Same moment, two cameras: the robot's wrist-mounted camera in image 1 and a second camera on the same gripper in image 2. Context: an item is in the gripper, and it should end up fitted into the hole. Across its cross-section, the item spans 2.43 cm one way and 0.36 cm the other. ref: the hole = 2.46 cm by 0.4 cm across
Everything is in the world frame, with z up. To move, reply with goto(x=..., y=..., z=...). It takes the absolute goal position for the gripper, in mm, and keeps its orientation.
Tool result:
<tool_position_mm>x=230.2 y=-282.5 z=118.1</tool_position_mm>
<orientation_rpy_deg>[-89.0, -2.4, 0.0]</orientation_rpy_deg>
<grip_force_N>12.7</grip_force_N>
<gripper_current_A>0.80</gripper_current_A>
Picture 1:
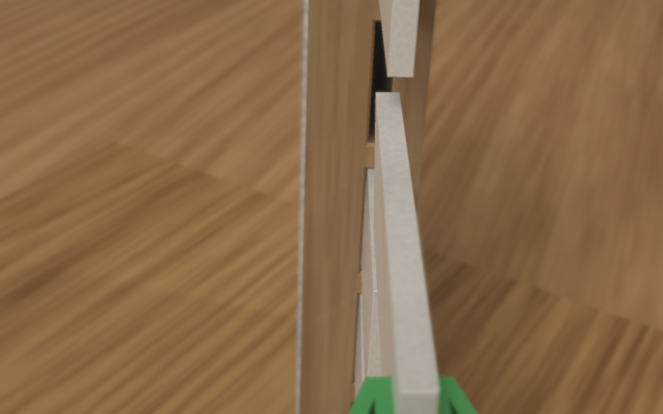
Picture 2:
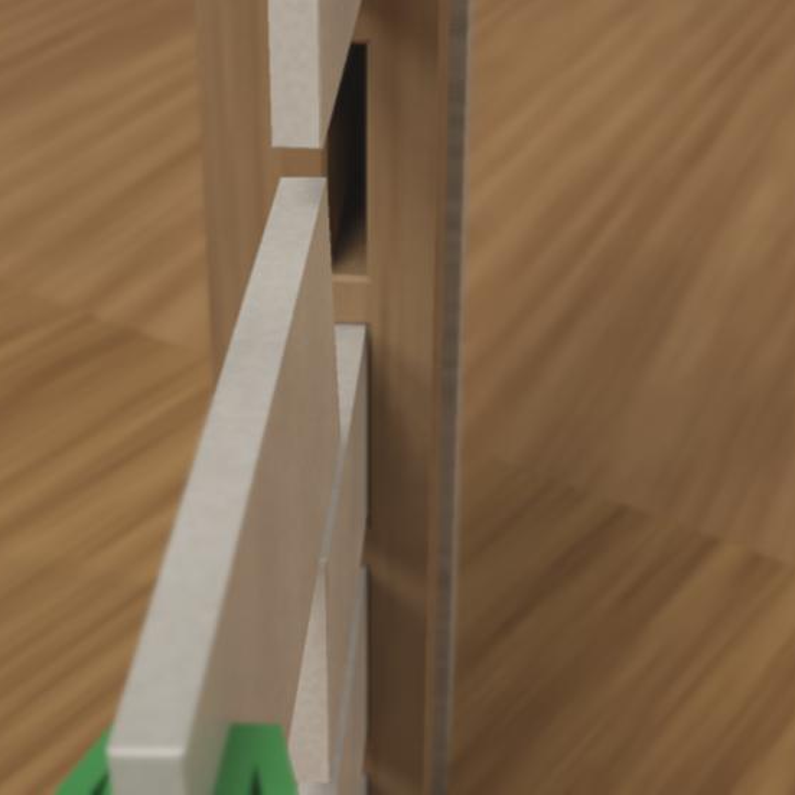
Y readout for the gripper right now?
-282.5

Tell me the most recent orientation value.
[-89.0, -2.4, 0.0]

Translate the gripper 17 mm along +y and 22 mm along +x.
goto(x=252.2, y=-265.5, z=118.1)
